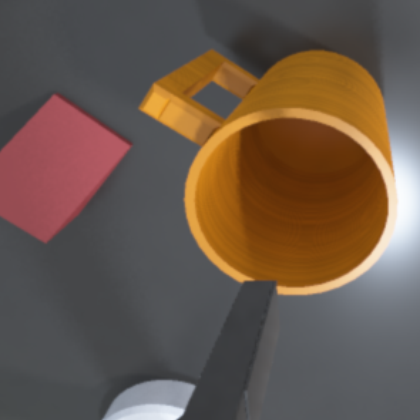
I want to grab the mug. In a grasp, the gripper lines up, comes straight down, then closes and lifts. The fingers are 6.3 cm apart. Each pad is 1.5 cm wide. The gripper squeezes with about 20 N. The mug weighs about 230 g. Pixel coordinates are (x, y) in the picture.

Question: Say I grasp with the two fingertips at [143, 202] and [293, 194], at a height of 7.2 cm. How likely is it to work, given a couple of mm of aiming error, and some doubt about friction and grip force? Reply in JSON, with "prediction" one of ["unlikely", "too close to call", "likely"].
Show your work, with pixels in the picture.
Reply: Way in: clear.
The fingers overlap it by 2.4 cm from their tips.
Width at the pads: 0.7 cm
Once gripped, the pads press on it about 10° from head-on.
Weight: about 230 g
Center of mass: [299, 138], 3.3 cm horizontally from the middle of where it's gripped
The pads can hold that.
Answer: {"prediction": "likely"}
